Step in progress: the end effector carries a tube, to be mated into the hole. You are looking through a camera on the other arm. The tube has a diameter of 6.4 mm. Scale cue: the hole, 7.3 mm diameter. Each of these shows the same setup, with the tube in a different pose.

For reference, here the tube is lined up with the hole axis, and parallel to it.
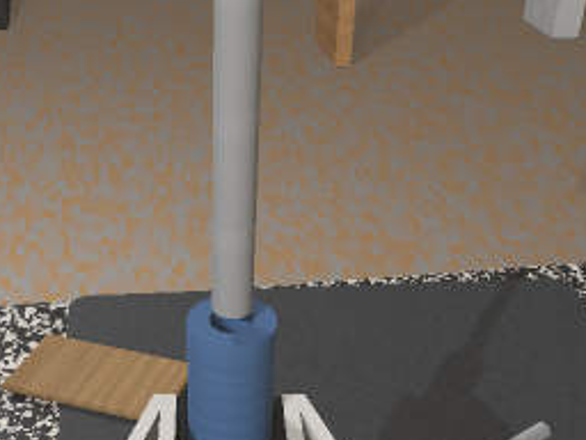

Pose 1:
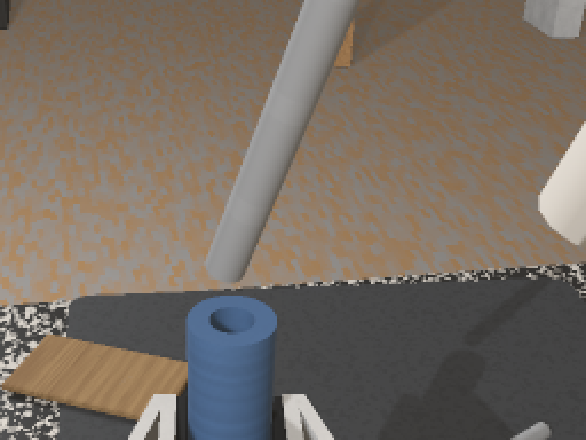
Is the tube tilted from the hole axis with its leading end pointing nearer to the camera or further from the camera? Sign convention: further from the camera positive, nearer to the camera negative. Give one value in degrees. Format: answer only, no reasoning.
10
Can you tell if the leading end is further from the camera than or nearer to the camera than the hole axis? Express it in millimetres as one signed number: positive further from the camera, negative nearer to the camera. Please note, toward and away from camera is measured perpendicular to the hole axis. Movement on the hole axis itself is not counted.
2.4

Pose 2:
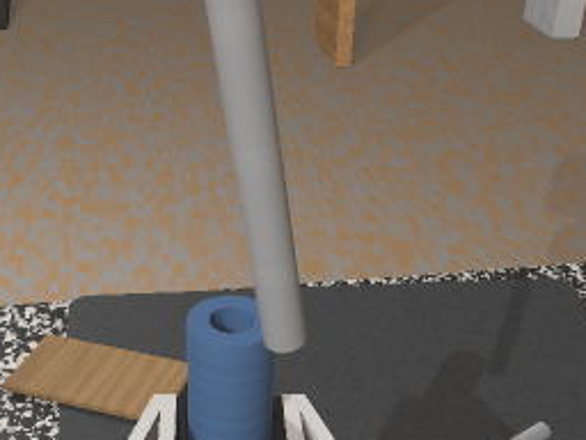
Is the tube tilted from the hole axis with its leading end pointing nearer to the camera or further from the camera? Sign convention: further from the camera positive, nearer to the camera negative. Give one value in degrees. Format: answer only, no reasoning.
3
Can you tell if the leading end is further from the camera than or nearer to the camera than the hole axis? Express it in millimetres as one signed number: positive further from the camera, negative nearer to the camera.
-8.5

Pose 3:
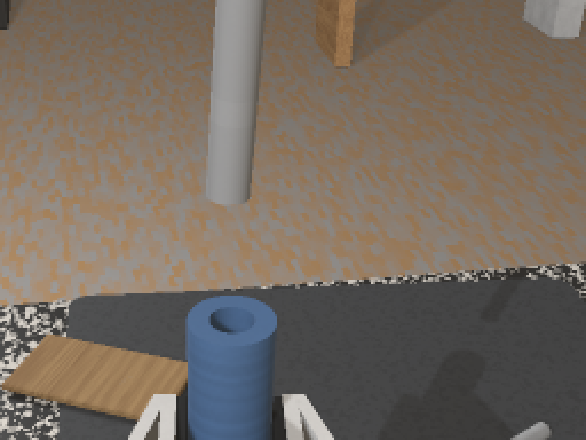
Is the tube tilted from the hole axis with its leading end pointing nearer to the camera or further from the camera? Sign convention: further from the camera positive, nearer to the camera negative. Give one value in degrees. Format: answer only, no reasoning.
1
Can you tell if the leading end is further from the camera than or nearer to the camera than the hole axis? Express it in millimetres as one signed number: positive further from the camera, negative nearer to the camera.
-0.7

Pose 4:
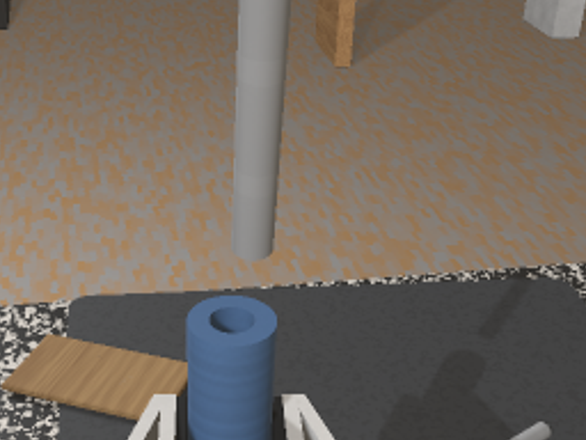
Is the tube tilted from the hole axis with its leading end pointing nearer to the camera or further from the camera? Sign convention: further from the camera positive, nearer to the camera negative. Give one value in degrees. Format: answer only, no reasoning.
10
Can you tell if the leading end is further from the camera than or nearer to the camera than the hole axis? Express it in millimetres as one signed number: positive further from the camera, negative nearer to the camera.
2.0

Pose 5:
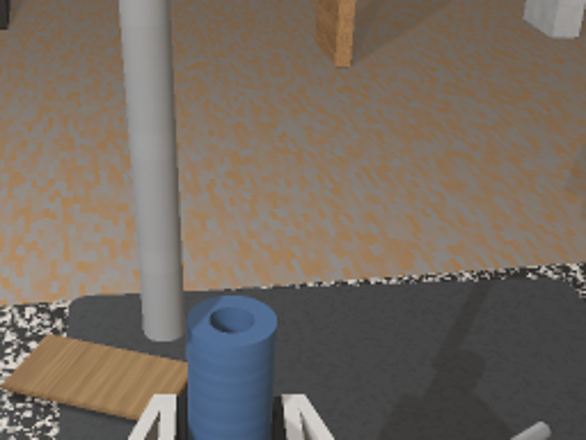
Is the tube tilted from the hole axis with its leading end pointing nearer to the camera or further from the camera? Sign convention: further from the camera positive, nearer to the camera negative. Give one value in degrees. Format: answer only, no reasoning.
-1
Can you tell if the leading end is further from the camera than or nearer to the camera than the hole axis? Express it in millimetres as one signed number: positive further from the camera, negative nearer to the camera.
-4.1

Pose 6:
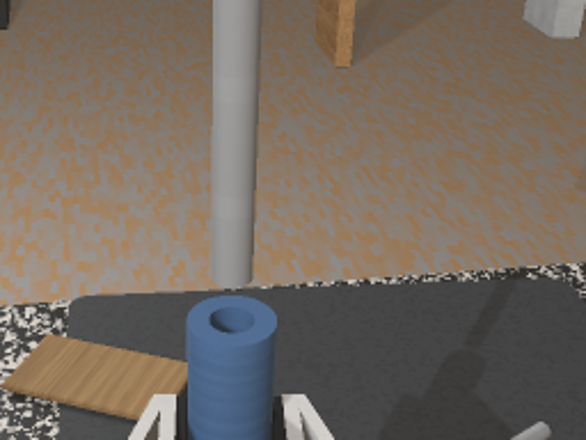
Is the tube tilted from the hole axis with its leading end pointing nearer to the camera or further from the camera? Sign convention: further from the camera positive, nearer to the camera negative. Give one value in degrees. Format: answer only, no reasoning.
0
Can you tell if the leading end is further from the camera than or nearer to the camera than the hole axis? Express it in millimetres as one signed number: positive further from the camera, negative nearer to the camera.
1.7

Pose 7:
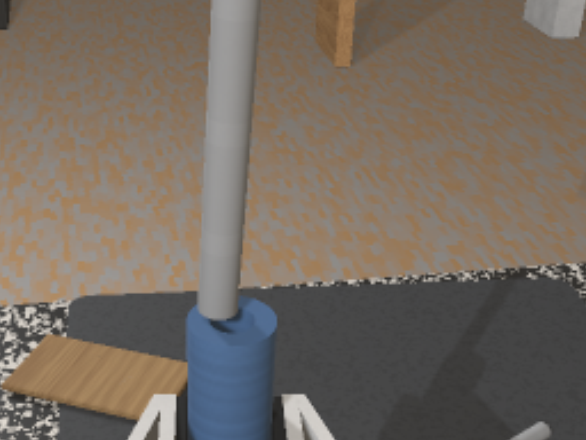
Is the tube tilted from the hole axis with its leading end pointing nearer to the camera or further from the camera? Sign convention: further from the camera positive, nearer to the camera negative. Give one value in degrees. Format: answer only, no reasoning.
2
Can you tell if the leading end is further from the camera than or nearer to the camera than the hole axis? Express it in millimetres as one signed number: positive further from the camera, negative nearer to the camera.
2.4
